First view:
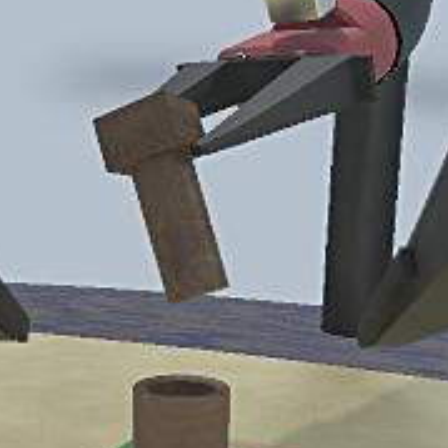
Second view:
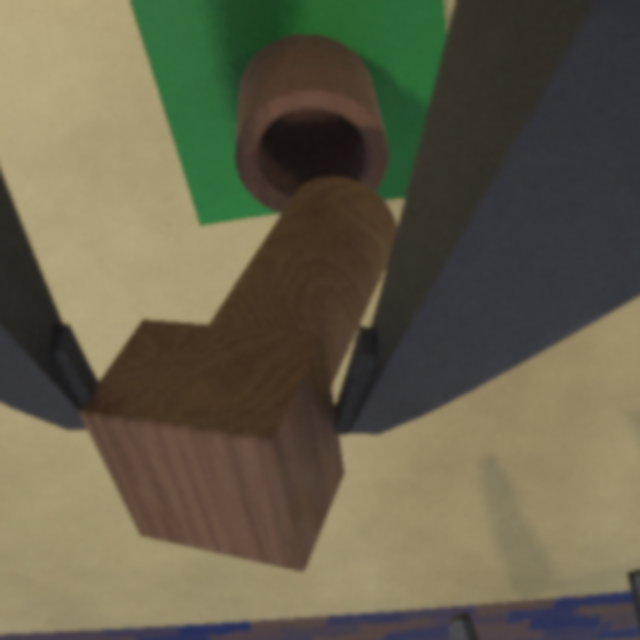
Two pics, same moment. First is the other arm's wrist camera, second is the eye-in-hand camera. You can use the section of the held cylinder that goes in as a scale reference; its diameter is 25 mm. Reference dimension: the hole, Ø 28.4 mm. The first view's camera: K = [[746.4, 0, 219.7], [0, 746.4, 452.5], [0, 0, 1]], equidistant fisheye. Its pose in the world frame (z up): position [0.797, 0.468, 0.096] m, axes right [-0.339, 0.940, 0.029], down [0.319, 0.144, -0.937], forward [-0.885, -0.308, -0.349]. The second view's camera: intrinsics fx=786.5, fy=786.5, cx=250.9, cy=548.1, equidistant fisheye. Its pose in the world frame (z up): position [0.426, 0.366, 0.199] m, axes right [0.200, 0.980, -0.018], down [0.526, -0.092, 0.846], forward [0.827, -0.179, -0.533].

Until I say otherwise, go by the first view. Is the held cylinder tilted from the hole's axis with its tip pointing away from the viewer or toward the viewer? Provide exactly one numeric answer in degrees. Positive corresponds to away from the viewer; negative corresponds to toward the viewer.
-11

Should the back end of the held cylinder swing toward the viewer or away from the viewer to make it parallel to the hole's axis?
toward

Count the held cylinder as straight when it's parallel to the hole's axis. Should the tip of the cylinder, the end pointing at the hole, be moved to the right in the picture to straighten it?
No

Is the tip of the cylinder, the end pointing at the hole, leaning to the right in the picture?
Yes
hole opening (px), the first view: [181, 386]
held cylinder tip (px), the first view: [199, 295]
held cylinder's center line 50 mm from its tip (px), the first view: [164, 175]
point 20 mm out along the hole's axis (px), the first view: [182, 337]
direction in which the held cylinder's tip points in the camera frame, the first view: [0.27, 0.95, 0.17]
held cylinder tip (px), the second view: [342, 225]
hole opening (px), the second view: [312, 158]
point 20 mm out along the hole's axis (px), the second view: [315, 198]
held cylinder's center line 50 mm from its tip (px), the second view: [260, 373]
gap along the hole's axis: 36.9 mm
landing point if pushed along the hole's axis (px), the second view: [332, 146]
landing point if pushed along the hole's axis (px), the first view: [197, 386]
